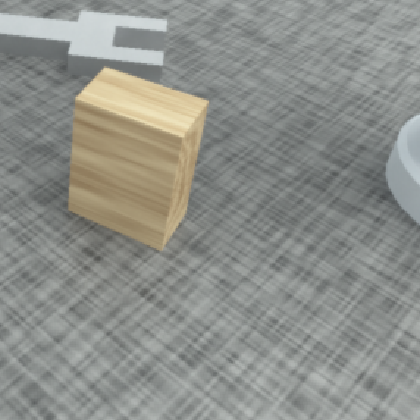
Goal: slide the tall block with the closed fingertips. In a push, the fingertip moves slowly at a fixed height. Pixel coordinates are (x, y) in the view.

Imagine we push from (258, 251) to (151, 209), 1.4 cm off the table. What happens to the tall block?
It slides, and turns clockwise by about 10° (seen from above).
